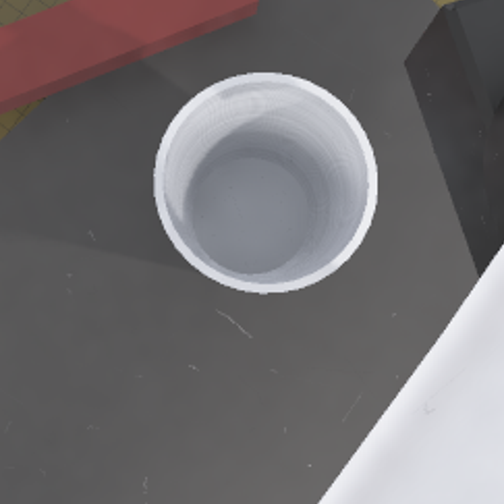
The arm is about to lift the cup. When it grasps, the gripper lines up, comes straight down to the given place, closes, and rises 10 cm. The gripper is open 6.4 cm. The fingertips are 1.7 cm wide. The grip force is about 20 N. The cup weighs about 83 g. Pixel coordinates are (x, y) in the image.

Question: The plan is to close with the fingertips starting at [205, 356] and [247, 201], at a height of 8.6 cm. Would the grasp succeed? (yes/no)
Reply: yes
